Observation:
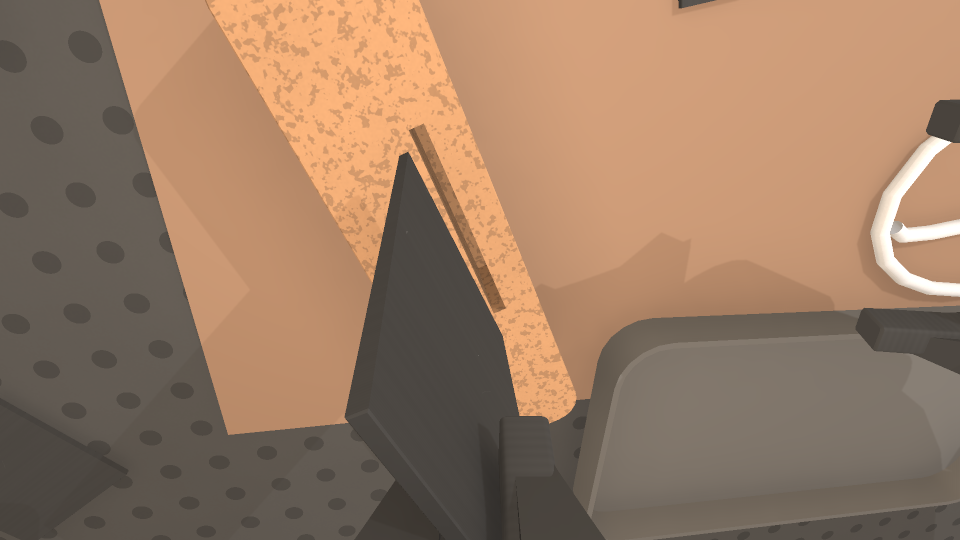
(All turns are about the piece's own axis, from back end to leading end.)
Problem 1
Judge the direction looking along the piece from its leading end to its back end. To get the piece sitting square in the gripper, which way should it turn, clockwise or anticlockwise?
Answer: Anticlockwise
